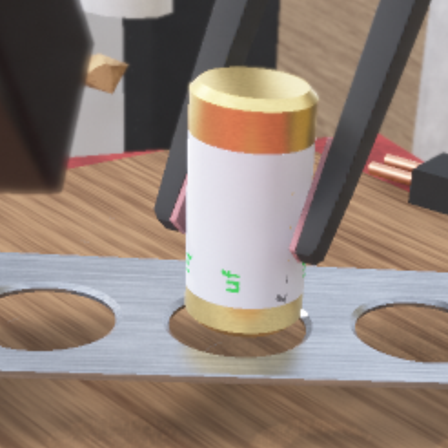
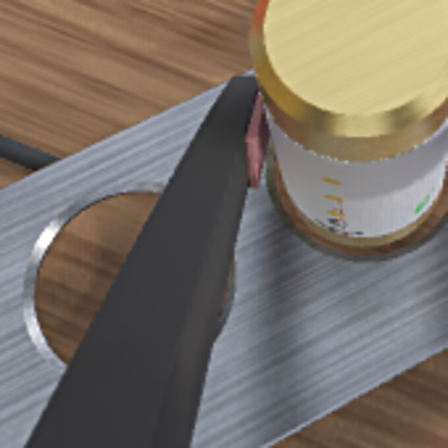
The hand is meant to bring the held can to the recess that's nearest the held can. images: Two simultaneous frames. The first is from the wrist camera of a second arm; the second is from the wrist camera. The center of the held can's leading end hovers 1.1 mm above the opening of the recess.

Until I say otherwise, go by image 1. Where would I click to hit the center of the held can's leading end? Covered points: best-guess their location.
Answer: [243, 314]

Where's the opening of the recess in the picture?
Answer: [238, 321]

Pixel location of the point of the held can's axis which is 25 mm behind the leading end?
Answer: [248, 213]

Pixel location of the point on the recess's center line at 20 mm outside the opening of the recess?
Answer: [241, 241]

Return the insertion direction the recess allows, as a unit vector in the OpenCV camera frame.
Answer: [-0.12, 0.84, 0.52]

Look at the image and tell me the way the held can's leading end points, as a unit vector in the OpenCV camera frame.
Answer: [-0.12, 0.84, 0.52]

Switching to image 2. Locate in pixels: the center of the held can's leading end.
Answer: [364, 172]

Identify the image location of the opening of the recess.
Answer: [366, 162]

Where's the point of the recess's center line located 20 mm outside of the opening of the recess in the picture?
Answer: [365, 118]

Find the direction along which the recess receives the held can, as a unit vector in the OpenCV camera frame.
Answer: [0.00, 0.41, 0.91]

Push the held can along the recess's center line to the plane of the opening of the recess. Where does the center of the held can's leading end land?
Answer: [364, 174]

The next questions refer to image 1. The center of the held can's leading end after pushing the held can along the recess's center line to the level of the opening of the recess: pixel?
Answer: [243, 318]

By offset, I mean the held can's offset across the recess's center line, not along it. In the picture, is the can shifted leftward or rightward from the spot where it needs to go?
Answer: It's shifted rightward.

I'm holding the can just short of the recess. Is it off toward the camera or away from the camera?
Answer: It's off away from the camera.

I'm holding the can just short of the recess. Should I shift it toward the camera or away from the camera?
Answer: I should shift it toward the camera.

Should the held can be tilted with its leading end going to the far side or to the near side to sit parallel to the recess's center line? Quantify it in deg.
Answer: 0°

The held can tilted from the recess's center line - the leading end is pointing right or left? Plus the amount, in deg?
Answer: 0°

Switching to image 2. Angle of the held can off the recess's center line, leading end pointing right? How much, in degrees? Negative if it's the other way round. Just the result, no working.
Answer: 0
